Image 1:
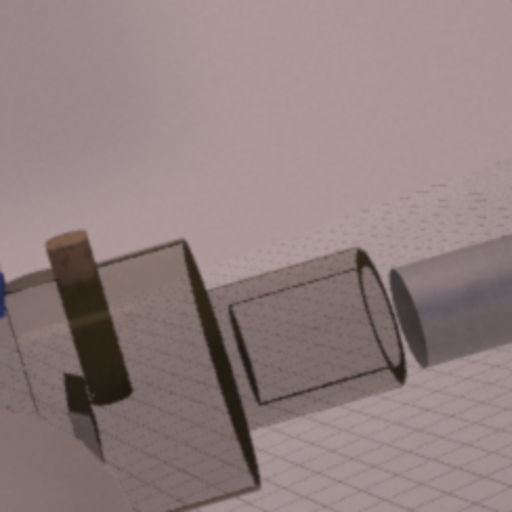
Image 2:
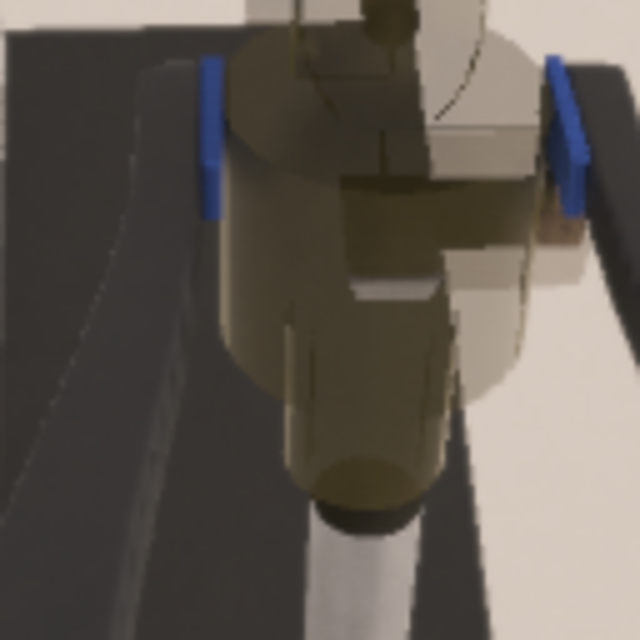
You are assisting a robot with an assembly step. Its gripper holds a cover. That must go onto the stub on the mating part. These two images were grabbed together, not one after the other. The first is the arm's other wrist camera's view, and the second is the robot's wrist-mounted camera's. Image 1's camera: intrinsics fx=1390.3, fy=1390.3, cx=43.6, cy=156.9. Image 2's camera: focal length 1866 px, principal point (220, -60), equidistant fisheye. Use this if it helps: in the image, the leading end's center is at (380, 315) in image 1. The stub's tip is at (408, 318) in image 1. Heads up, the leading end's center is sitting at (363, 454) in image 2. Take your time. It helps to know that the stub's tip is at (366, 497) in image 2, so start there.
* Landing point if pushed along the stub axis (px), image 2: (362, 467)
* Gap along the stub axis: 2 mm
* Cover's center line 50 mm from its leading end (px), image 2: (391, 30)
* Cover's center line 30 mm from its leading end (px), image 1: (116, 392)
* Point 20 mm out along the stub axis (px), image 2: (377, 348)
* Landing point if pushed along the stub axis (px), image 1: (397, 310)

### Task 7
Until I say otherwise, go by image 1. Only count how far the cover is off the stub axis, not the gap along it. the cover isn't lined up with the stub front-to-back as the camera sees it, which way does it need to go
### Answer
forward, toward the camera

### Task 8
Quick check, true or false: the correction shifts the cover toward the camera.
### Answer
True
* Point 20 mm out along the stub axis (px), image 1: (227, 370)
